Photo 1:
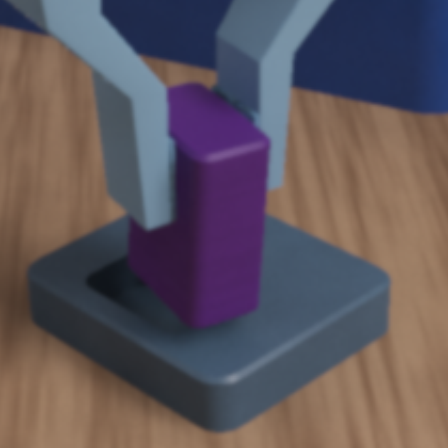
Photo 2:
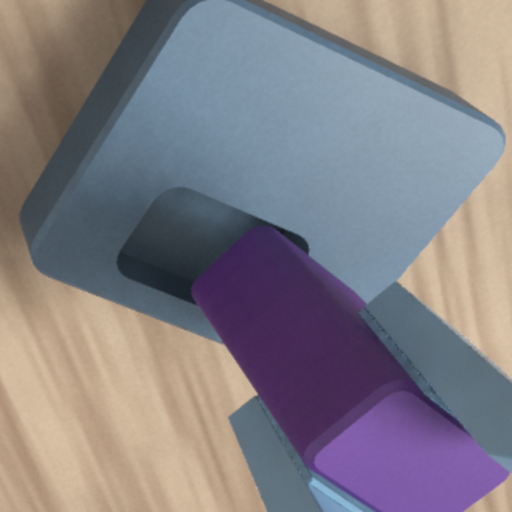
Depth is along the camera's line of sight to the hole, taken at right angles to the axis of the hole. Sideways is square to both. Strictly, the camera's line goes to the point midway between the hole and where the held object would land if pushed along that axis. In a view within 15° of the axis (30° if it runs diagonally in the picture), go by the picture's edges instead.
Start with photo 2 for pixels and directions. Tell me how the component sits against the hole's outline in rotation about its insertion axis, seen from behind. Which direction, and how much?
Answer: Clockwise, 14 degrees
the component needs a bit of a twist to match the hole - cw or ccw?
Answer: ccw
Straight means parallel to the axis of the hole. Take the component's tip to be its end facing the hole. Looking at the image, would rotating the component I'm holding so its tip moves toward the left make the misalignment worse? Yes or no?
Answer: Yes
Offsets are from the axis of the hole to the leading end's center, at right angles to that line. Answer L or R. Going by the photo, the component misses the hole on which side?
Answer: R
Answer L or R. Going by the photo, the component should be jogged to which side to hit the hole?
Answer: L
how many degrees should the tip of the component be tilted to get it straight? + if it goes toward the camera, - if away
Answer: -3°
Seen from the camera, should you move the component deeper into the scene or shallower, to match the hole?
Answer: Shallower
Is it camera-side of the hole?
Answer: No.
